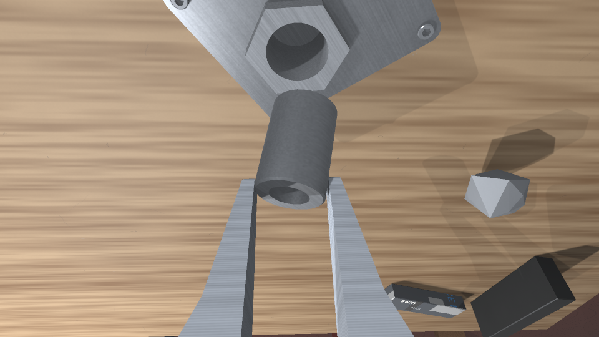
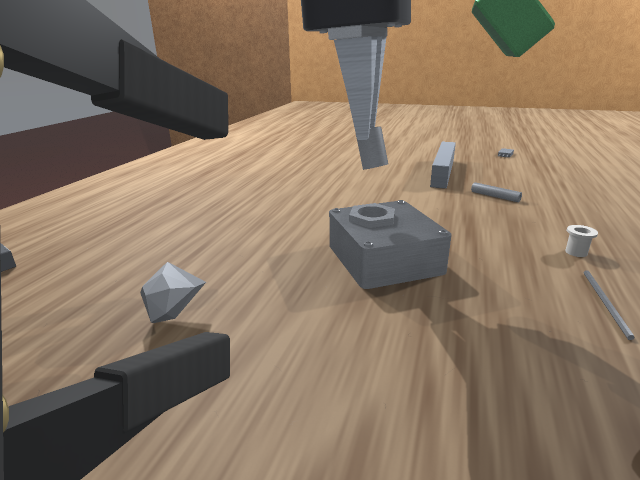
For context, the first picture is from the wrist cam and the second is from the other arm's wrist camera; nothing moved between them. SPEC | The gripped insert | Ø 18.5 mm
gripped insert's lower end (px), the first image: (305, 111)
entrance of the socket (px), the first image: (297, 53)
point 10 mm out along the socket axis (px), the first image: (298, 68)
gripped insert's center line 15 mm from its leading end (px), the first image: (296, 155)
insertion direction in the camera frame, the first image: [-0.03, -0.72, 0.69]
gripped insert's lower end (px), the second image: (375, 166)
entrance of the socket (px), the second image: (372, 211)
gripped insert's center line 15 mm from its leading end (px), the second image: (371, 146)
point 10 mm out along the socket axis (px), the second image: (373, 199)
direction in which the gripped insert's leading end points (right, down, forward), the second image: [0.22, 0.96, 0.18]
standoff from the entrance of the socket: 35.1 mm
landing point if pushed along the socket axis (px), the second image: (373, 212)
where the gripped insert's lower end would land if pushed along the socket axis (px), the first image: (301, 50)

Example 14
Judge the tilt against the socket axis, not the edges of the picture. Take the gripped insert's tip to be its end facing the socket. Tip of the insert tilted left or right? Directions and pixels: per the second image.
Right

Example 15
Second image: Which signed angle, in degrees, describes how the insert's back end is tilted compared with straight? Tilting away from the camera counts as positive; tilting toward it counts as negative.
+13.5°

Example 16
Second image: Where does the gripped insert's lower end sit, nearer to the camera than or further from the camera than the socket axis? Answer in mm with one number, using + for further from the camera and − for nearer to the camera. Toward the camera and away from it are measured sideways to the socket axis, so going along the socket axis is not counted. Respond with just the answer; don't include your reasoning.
-1.5

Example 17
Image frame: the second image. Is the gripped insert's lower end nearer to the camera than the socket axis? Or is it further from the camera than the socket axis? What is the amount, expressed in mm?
1.5 mm nearer
